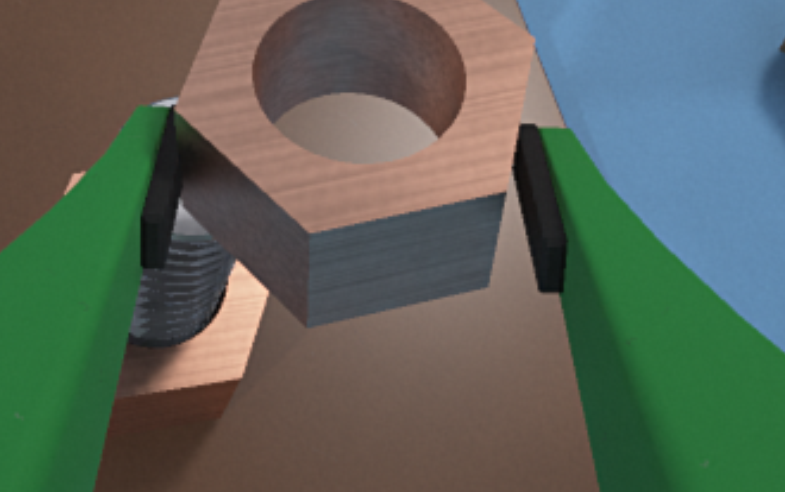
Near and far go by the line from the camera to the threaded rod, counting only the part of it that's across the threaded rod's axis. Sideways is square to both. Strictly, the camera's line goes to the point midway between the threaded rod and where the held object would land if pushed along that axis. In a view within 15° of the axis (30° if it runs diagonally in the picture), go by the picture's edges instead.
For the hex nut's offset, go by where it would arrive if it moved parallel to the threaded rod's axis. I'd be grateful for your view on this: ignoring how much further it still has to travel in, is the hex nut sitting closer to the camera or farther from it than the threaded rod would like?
closer
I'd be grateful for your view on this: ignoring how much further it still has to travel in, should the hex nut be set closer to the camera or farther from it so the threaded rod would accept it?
farther
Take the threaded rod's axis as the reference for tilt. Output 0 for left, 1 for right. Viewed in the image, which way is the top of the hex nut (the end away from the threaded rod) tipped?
0
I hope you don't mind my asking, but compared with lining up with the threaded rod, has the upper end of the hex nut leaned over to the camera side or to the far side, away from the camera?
Far side
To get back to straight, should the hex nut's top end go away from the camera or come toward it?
Toward
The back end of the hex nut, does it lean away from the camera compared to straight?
Yes
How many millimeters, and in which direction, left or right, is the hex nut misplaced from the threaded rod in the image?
14 mm, right
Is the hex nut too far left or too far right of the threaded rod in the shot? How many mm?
Right, 14 mm
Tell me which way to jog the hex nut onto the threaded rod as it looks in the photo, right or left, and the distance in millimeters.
Left, 14 millimeters
